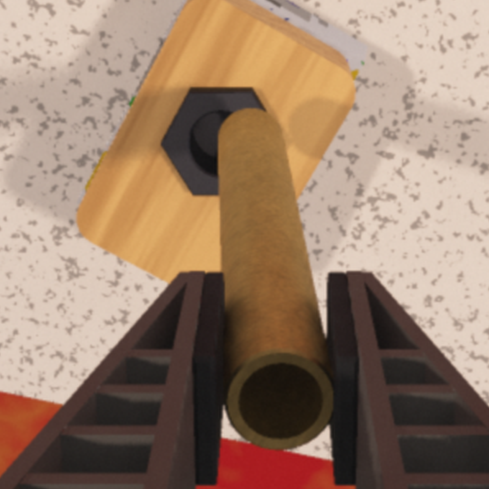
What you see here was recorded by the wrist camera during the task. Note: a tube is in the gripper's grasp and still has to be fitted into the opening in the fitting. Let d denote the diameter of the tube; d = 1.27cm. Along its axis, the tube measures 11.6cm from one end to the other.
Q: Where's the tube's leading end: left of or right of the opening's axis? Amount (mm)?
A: right, 6.6 mm
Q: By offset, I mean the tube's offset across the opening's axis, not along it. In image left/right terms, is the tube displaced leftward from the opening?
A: No
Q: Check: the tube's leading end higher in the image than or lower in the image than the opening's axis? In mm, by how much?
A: higher, 6.4 mm
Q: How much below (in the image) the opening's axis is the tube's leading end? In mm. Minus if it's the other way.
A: -6.4
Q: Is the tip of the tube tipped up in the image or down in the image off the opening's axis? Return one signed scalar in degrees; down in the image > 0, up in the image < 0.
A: -1
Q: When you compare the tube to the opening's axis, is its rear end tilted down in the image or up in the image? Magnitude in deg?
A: down, 1 degree
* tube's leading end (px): (250, 140)
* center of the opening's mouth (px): (221, 144)
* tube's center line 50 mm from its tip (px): (259, 220)
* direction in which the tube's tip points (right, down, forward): [-0.05, -0.39, 0.92]
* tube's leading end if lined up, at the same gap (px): (217, 173)
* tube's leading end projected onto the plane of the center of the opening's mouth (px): (252, 114)
